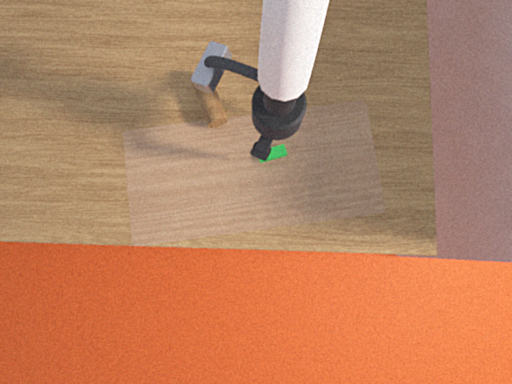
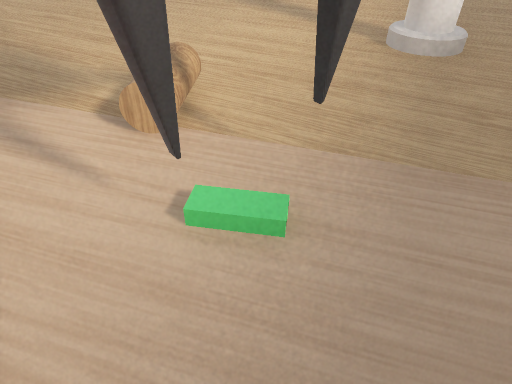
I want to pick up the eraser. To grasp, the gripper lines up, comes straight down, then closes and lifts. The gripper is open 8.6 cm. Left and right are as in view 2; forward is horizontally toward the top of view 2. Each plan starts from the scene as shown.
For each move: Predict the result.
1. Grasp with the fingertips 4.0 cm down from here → It's held firmly, and lifts cleanly.
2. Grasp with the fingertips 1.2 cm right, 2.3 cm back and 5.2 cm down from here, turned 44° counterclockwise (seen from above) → A finger hits the table on the way in.
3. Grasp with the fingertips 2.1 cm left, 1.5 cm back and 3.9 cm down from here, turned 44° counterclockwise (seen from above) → It's held firmly, and lifts cleanly.
